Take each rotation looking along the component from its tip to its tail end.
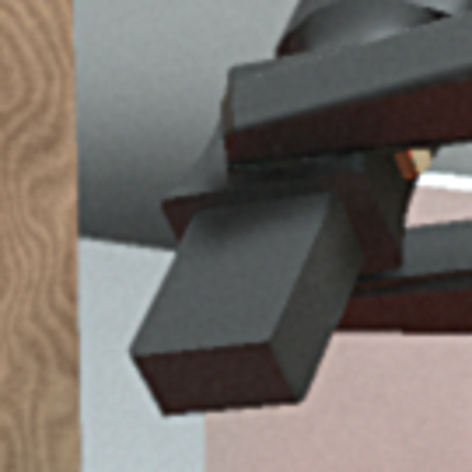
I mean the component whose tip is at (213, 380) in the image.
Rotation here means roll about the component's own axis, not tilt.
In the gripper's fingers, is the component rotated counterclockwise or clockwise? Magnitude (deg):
Counterclockwise, 15.3 deg
